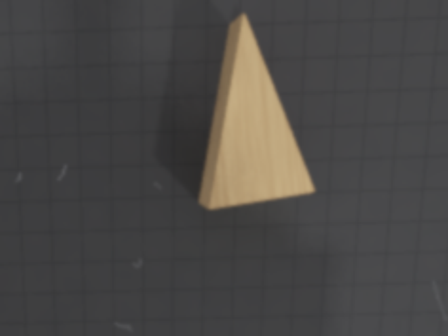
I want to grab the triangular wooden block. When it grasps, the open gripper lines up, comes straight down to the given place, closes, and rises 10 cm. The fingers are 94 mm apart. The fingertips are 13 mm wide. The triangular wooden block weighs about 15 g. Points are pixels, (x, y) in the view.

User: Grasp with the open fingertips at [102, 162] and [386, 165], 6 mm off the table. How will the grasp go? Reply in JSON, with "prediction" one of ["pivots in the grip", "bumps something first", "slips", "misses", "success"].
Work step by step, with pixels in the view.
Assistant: Way in: clear.
The fingers overlap it by 23 mm from their tips.
Width at the pads: 30 mm
Once gripped, the pads press on it about 15° from head-on.
Weight: about 15 g
Center of mass: [248, 140], 8 mm horizontally from the middle of where it's gripped
The pads can hold that.
Answer: {"prediction": "success"}
